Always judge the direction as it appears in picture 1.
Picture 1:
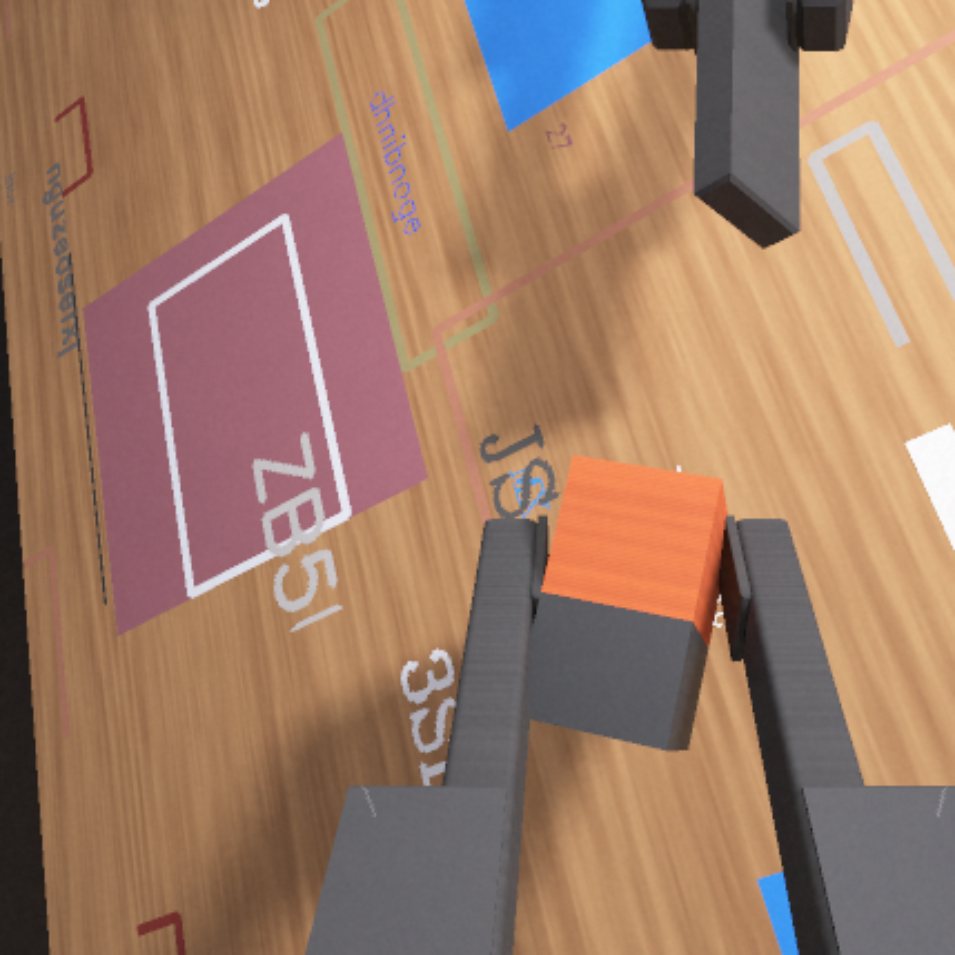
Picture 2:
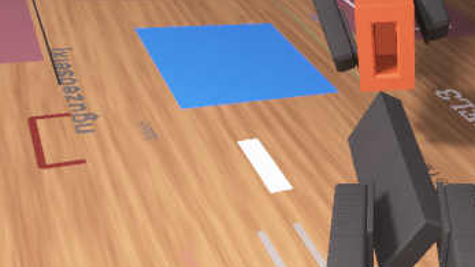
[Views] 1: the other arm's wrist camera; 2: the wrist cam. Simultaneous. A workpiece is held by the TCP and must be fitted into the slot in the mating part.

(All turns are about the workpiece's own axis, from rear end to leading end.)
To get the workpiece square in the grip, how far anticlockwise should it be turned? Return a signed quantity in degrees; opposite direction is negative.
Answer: -32
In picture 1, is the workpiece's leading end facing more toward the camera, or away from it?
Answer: toward
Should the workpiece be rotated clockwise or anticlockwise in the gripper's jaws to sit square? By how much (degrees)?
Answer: clockwise, 32°
